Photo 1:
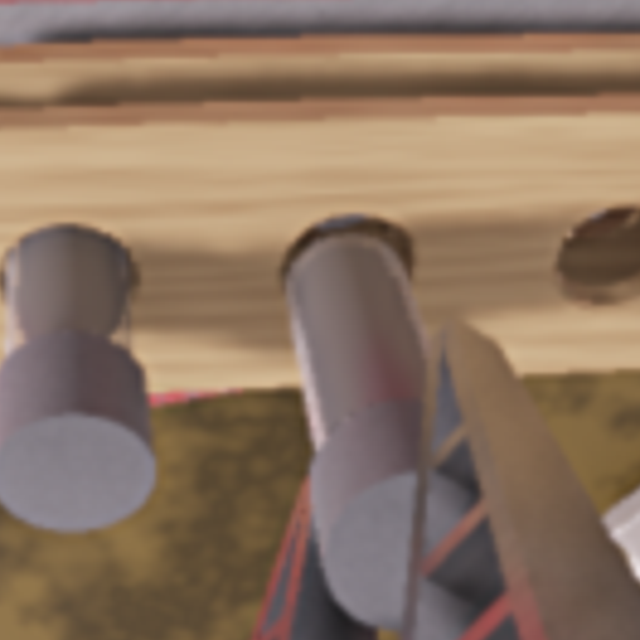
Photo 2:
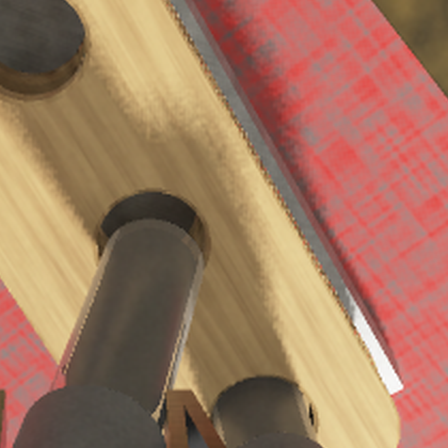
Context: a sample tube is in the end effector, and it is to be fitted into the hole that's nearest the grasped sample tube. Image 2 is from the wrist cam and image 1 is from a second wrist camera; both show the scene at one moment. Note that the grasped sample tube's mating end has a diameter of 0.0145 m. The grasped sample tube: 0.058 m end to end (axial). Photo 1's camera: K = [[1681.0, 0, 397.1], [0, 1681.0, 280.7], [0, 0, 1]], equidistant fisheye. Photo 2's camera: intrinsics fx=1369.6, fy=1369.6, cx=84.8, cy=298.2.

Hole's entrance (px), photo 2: (151, 245)
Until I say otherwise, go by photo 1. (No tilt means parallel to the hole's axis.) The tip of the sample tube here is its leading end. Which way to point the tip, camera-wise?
Toward the camera.
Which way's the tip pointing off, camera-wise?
Away from the camera.
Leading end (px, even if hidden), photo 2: (154, 260)
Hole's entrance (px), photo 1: (350, 269)
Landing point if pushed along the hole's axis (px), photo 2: (153, 252)
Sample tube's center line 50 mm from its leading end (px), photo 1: (407, 509)
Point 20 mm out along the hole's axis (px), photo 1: (375, 382)
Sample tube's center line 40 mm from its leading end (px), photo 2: (100, 423)
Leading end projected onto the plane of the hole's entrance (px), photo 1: (341, 268)
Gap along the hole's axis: 3.4 mm
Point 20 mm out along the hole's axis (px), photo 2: (158, 296)
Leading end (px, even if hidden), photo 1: (345, 286)
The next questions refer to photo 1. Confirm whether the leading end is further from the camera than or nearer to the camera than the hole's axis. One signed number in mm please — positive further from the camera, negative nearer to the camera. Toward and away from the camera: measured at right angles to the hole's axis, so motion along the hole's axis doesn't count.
-0.5
